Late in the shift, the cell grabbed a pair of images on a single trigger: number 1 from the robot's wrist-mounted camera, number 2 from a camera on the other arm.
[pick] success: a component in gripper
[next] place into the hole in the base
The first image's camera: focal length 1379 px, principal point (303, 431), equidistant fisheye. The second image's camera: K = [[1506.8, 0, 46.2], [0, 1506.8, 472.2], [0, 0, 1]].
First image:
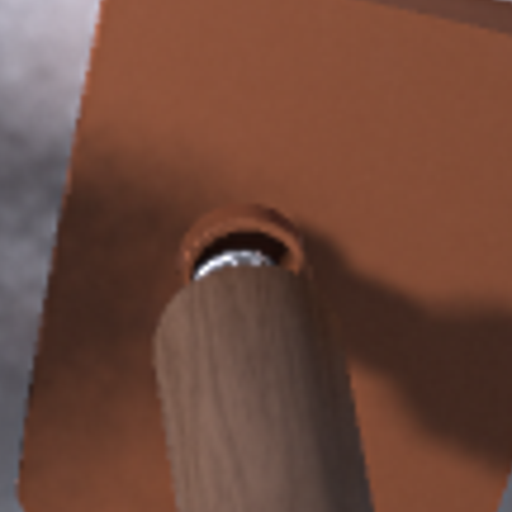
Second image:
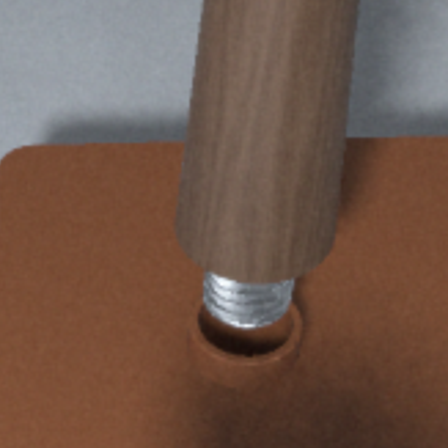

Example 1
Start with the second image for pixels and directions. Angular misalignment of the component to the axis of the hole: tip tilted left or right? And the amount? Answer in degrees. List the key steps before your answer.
Tip at (246, 298)
50 mm back along its center line: (273, 67)
If it were straight, that would be at (273, 67)
The difference has a component of 0.0 px left
At about 6.65 px/mm, that's 0.0 / 6.65 = 0.0 mm
Its rear end leans asin(0.0 / 50) = 0° that way
Answer: 0°
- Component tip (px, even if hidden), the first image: (239, 296)
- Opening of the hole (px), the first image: (245, 280)
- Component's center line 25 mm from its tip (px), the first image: (252, 375)
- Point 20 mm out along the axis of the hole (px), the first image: (256, 338)
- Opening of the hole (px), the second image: (245, 321)
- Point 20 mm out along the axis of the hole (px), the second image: (255, 241)
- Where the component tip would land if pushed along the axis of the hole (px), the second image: (243, 327)
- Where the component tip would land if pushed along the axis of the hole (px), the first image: (236, 274)
